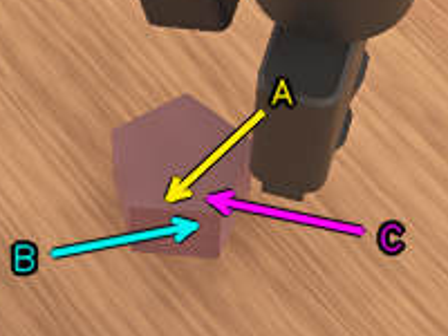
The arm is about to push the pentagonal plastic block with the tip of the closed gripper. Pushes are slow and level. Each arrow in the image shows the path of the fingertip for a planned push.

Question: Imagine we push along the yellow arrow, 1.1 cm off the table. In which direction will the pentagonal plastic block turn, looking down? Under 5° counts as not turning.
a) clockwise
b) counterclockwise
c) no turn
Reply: c
